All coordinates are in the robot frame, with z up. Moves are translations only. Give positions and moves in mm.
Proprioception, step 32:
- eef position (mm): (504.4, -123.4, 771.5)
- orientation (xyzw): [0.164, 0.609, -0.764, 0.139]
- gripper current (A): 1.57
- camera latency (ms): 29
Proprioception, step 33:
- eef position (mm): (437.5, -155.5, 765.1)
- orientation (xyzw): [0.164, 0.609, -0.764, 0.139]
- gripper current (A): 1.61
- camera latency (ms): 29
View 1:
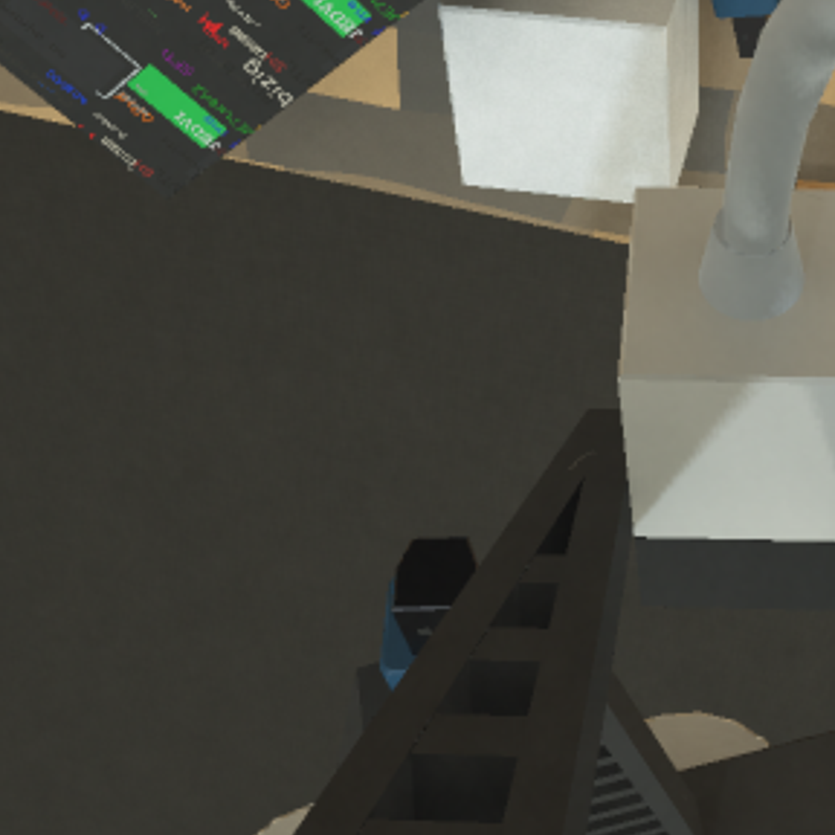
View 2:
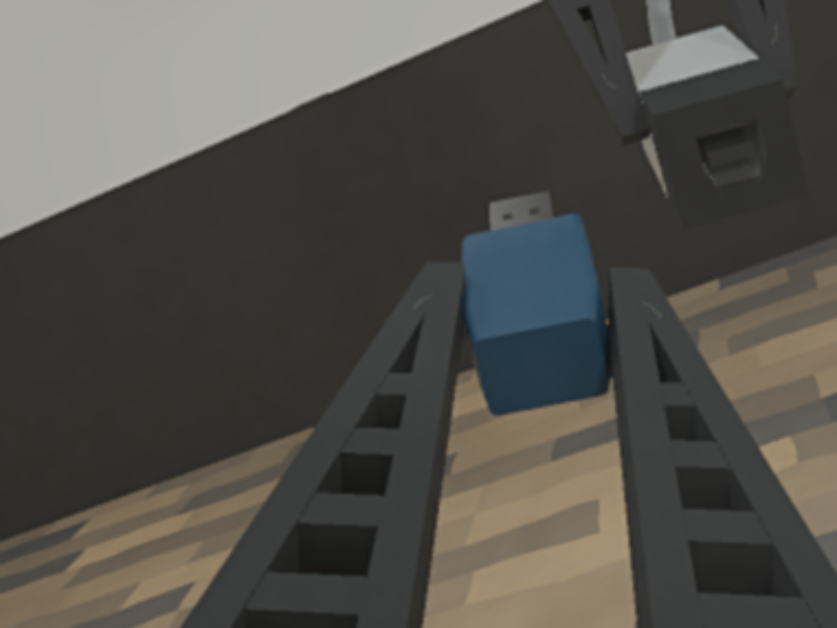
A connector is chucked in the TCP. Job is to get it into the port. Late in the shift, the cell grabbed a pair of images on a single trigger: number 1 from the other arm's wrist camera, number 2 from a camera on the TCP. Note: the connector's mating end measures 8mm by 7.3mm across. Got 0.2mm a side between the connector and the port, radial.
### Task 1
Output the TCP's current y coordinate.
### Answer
-155.5
